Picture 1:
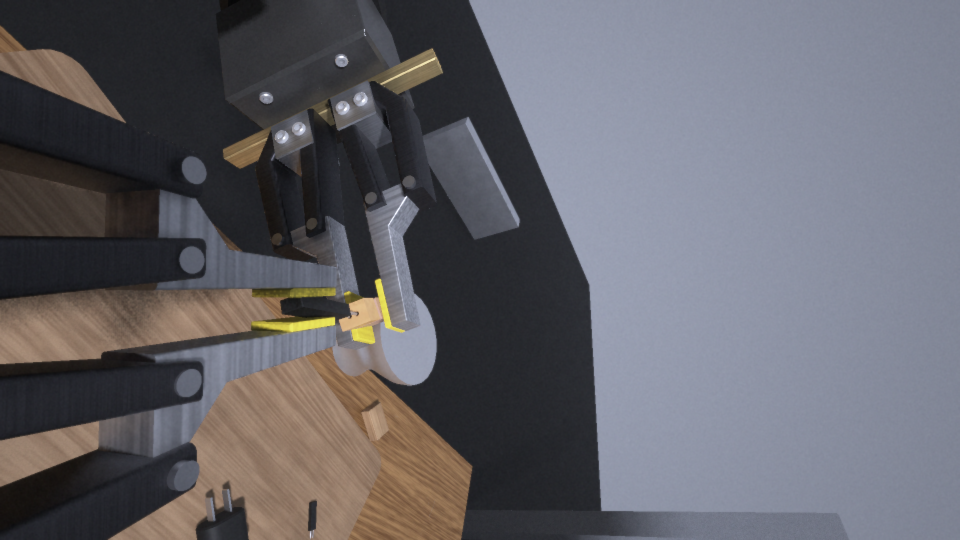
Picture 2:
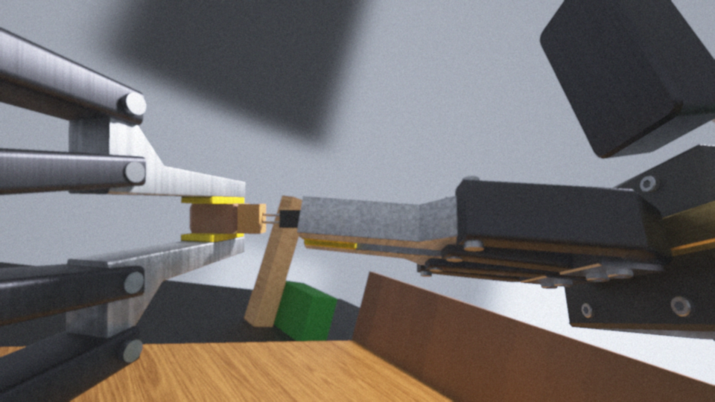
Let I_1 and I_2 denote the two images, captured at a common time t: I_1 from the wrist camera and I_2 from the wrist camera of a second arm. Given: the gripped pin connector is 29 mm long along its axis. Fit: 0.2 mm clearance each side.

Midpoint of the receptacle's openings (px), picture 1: [352, 314]
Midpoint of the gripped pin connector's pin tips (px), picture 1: [352, 315]
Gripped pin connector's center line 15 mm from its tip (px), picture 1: [324, 309]
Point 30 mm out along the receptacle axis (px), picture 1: [293, 322]
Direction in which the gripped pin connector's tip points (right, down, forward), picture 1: [0.22, 0.20, 0.96]
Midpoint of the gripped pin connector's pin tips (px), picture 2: [263, 218]
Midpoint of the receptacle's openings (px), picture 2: [262, 218]
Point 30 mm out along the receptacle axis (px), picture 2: [350, 219]
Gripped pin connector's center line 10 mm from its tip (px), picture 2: [291, 218]
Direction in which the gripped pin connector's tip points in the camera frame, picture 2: [-0.99, 0.00, 0.15]
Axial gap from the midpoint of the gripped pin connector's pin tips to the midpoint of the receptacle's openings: 0.2 mm
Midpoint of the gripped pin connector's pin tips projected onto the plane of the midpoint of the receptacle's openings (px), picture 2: [262, 218]
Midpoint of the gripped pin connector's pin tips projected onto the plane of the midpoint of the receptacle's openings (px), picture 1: [352, 315]

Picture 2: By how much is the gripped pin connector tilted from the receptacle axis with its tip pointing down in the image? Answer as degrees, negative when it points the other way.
0

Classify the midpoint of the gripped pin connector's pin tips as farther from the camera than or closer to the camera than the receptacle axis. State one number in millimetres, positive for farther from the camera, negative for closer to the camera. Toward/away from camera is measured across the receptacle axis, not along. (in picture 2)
0.0

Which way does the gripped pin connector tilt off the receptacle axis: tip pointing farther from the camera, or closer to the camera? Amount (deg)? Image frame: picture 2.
9° farther

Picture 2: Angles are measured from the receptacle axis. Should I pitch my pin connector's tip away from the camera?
No.

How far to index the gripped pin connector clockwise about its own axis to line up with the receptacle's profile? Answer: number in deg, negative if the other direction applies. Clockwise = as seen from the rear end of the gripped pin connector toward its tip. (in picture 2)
-3

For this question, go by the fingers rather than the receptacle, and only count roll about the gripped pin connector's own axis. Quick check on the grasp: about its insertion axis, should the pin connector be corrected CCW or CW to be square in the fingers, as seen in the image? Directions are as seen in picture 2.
CW

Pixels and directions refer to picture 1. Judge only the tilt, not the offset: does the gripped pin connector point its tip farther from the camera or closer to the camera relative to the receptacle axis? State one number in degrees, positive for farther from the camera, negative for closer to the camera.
-2
